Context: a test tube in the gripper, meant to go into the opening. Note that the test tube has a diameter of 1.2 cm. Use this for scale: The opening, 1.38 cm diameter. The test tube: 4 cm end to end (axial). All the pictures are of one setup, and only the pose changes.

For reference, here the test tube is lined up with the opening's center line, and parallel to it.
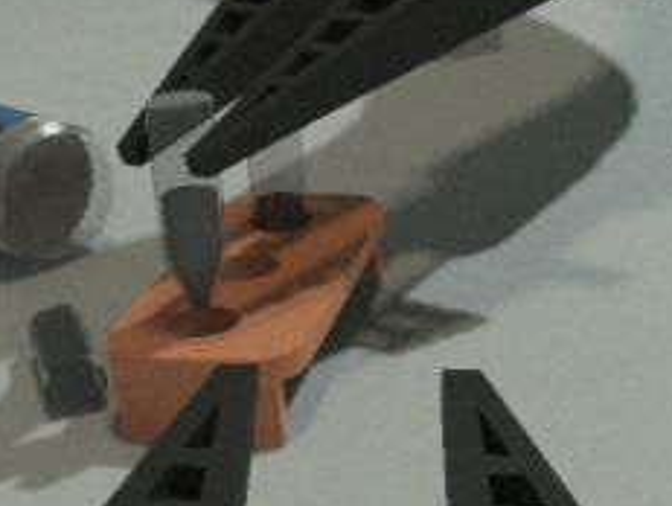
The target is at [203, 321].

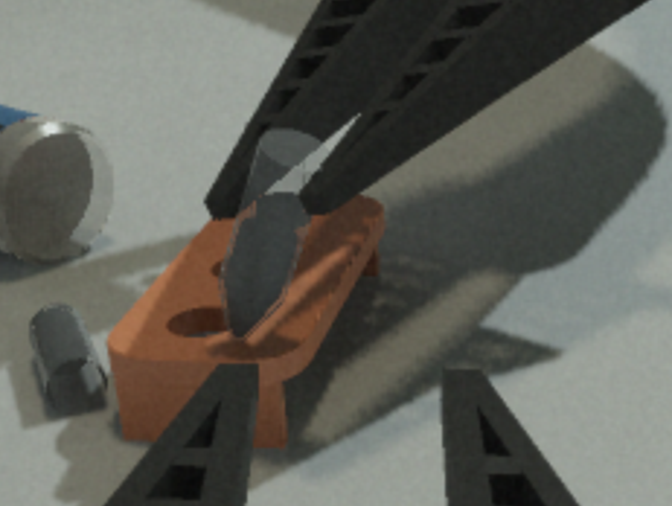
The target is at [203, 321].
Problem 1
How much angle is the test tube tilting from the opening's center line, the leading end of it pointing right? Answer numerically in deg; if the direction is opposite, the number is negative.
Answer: -18.0
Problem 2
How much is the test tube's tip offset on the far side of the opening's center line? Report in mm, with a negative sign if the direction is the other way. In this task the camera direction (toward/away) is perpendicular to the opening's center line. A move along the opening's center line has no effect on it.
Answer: -10
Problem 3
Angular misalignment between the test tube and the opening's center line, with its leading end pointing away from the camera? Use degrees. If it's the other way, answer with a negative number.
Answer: 16.8
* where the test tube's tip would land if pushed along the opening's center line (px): [237, 340]

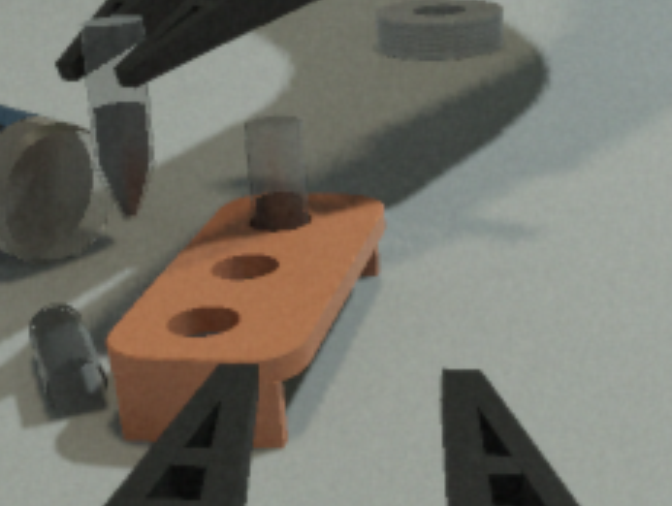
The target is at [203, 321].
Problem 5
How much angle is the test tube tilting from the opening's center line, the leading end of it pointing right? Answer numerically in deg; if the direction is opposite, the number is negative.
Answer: -1.4
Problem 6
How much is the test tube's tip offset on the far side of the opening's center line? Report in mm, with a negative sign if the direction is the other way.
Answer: 30
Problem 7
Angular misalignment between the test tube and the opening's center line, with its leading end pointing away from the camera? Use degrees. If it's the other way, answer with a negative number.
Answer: -2.8
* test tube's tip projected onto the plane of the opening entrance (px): [137, 270]

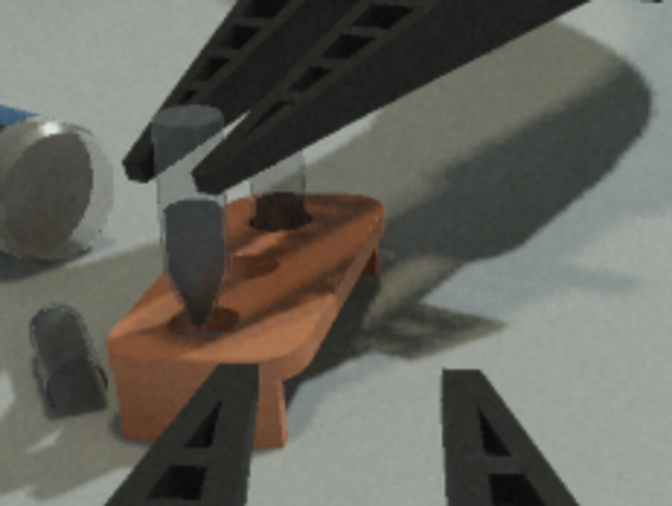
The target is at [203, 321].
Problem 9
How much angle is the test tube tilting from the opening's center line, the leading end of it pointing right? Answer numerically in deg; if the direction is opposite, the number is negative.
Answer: -2.6
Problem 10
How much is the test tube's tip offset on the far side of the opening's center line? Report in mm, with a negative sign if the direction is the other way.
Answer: -2
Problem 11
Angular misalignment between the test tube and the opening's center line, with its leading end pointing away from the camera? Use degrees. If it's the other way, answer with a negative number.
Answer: 2.8
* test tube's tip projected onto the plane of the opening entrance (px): [200, 327]

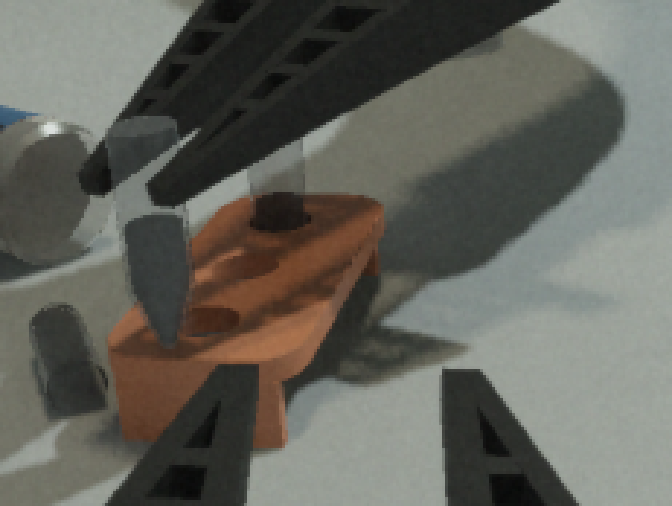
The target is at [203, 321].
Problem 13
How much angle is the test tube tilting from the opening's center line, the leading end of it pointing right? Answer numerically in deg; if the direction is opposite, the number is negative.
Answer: 0.4
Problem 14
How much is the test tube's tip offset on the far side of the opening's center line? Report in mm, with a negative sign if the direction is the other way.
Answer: -12
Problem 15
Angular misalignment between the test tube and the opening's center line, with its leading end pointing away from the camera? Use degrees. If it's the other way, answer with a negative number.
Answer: -0.4
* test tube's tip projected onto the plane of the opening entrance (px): [170, 352]

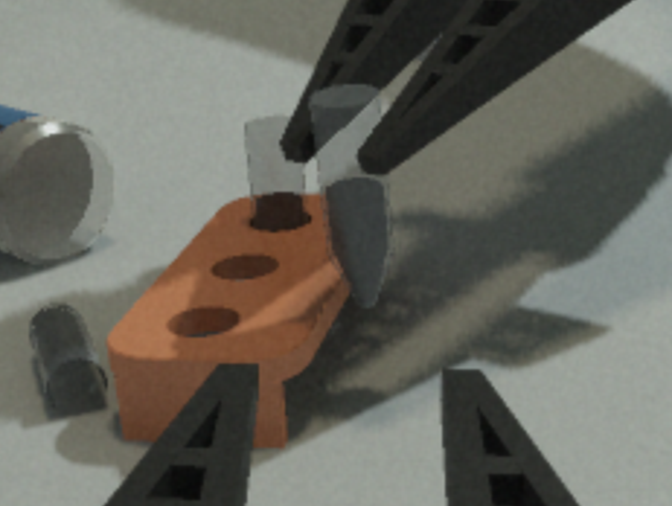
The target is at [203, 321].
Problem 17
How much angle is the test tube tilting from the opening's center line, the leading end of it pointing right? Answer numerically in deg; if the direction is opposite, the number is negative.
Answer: 2.3
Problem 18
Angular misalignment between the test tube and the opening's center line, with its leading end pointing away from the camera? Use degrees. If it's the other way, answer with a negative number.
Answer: 3.4
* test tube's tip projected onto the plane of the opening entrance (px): [367, 312]

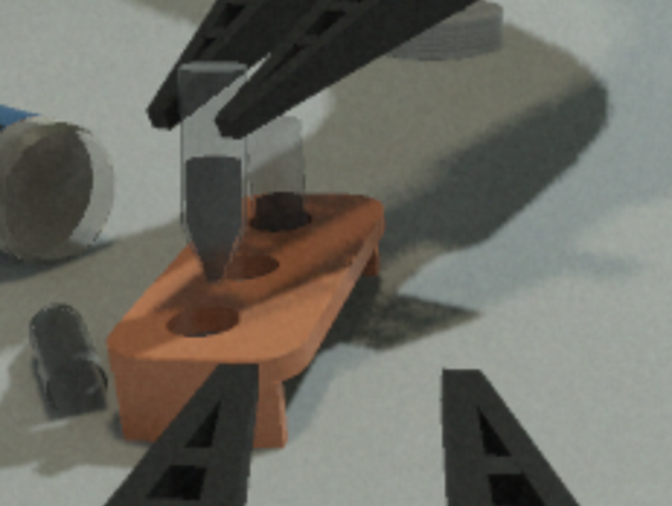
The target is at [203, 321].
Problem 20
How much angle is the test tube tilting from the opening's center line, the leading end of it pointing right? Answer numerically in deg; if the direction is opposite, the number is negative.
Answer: -5.6
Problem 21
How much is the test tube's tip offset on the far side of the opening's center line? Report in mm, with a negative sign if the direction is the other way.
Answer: 3
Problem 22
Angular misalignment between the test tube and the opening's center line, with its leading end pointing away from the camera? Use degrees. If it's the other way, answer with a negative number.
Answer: -4.6
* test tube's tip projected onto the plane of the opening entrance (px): [217, 313]

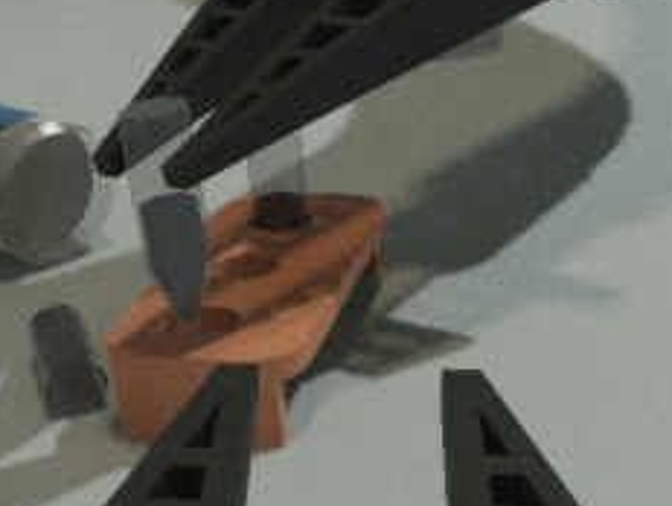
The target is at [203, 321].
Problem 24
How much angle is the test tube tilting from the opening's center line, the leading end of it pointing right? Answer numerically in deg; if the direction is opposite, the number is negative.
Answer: 3.1
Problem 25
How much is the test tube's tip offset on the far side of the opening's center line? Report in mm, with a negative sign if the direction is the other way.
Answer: -8
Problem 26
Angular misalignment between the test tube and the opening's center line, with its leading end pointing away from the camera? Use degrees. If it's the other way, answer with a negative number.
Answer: 1.0
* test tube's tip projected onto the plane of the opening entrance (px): [192, 340]
